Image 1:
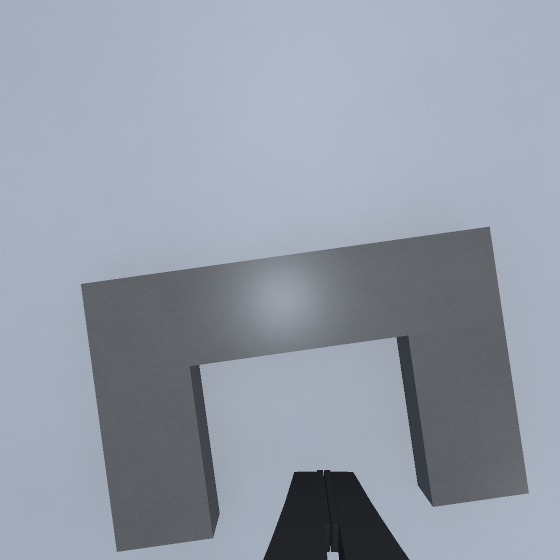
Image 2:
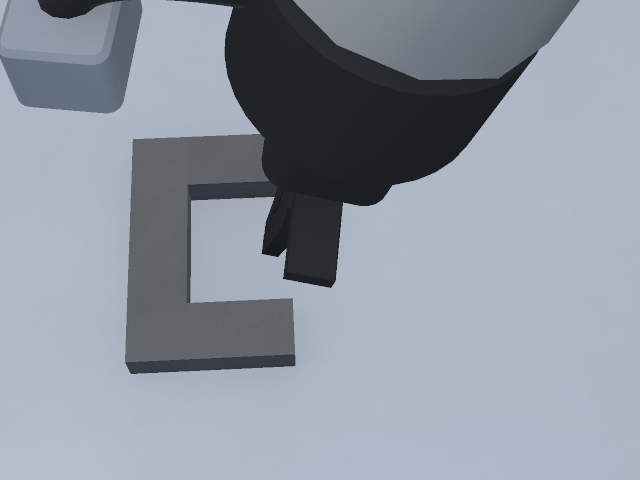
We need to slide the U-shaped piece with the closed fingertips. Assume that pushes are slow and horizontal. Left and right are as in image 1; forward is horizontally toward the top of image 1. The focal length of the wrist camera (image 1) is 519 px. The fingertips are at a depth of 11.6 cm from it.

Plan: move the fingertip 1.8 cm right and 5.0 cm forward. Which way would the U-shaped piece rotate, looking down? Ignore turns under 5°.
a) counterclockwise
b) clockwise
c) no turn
a

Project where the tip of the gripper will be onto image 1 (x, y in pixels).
(404, 258)

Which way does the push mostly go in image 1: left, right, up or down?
up
